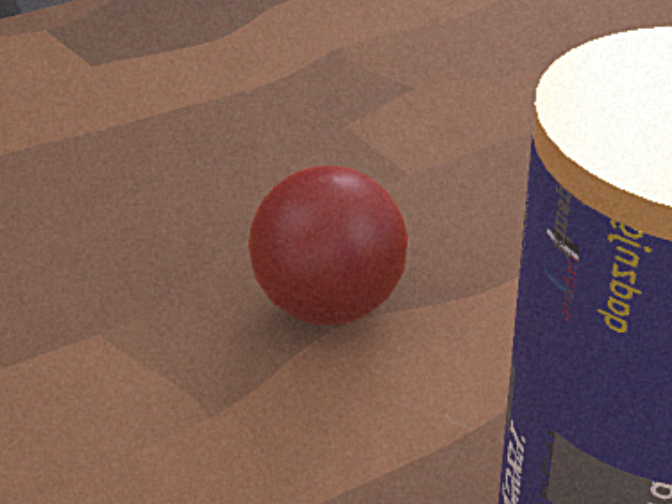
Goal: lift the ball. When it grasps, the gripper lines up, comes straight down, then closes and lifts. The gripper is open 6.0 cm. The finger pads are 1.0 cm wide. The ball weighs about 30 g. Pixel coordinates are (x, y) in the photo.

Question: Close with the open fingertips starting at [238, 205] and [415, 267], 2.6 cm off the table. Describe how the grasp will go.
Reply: It's held firmly, and lifts cleanly.
